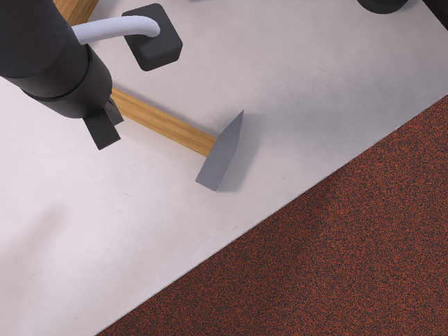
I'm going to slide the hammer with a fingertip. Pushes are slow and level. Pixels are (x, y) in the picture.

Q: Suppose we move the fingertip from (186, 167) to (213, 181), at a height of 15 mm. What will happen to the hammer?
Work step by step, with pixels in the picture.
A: In the picture, it goes mostly right.
The center of mass is at (213, 151).
The push's line passes below the center of mass.
Pushing right, below the center of mass, turns it counterclockwise.
Answer: It slides, and turns counterclockwise by about 30° (seen from above).
